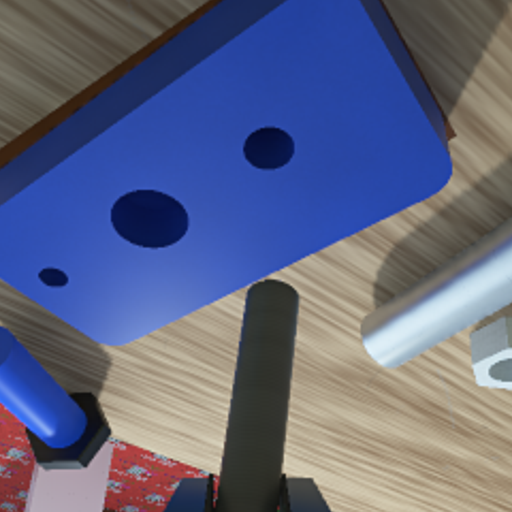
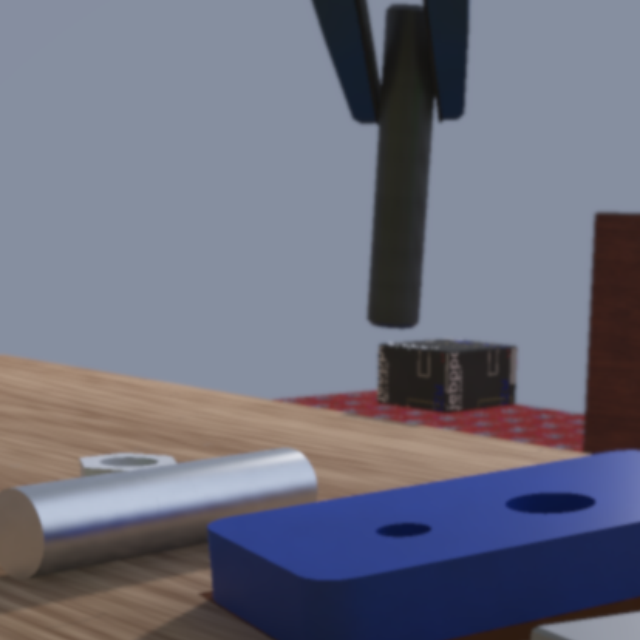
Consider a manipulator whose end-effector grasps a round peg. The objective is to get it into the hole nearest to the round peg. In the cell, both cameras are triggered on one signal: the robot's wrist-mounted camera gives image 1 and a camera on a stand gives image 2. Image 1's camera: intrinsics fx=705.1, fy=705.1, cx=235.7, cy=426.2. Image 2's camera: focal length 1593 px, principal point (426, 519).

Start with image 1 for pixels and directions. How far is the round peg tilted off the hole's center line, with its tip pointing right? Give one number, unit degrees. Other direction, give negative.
7
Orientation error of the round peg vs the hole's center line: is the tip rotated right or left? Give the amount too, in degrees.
7° right
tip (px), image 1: (273, 293)
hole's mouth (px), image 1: (268, 149)
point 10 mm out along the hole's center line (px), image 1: (270, 189)
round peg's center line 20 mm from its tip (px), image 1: (259, 405)
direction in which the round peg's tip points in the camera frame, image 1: [0.12, -0.86, 0.49]
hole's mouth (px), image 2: (403, 529)
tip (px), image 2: (392, 325)
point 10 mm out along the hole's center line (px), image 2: (400, 468)
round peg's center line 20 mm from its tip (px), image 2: (401, 194)
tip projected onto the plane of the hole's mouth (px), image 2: (402, 530)
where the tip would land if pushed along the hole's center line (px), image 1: (269, 148)
